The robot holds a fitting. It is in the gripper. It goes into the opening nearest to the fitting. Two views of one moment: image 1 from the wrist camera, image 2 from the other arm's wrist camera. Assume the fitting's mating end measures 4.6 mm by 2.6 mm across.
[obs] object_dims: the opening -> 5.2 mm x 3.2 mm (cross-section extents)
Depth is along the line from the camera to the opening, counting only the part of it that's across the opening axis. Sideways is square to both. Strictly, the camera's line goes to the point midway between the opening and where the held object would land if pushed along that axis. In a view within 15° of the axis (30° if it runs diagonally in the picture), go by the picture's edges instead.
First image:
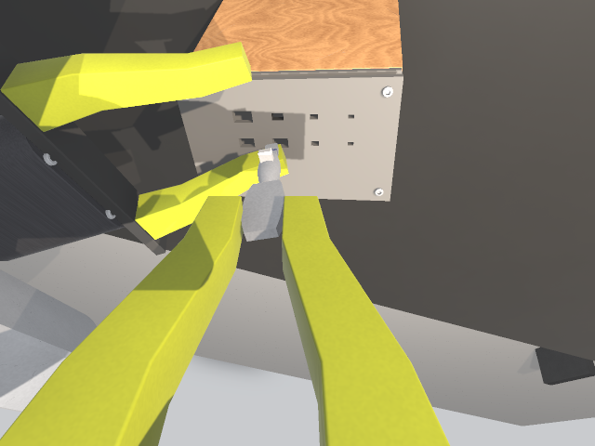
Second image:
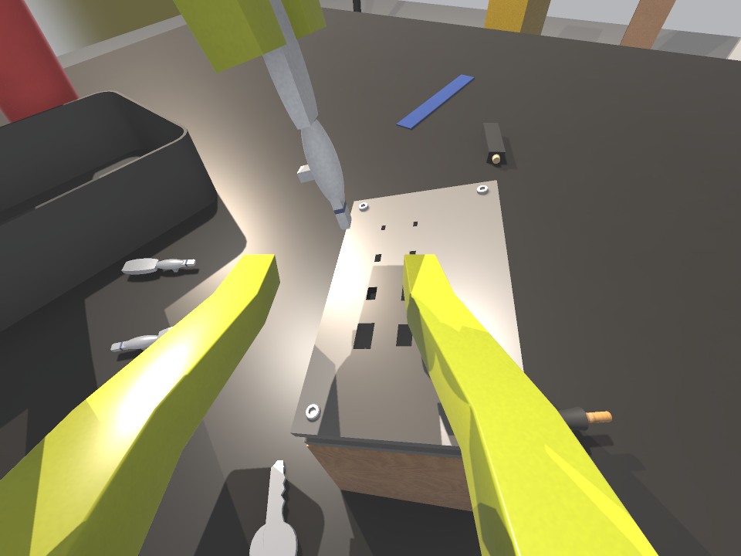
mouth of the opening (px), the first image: x=277, y=116
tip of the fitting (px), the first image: x=272, y=146
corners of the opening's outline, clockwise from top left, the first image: x=271, y=113, x=283, y=113, x=283, y=120, x=272, y=120
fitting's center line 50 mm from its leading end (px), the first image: x=261, y=229
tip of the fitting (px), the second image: x=347, y=225
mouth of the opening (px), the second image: x=371, y=293
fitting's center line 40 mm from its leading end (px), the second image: x=285, y=60
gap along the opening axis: 27 mm
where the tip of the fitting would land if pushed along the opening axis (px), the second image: x=373, y=285
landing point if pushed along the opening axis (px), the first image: x=284, y=117
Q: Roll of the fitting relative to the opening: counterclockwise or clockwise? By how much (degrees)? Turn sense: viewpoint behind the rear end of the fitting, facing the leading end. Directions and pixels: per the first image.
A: counterclockwise, 7 degrees
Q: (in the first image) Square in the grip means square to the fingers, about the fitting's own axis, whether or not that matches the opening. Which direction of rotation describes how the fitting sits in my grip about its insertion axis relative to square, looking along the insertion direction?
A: Counterclockwise
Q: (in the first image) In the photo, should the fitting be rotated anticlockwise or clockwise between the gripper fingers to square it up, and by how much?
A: It should be rotated 11° clockwise between the fingers.
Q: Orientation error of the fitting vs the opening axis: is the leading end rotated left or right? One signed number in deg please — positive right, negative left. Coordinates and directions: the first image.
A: -7
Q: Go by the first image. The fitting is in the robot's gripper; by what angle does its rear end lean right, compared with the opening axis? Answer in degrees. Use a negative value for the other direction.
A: 7
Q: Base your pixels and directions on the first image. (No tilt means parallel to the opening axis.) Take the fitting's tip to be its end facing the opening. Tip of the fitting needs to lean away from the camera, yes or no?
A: No
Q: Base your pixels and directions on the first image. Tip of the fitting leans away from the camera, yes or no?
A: Yes
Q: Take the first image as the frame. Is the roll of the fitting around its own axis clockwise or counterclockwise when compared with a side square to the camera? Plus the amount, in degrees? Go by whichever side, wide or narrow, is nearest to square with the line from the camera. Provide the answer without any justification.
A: counterclockwise, 20 degrees
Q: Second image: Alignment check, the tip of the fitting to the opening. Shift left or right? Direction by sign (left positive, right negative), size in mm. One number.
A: 2
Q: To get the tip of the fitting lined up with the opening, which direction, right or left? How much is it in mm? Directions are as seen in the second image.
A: left, 2 mm
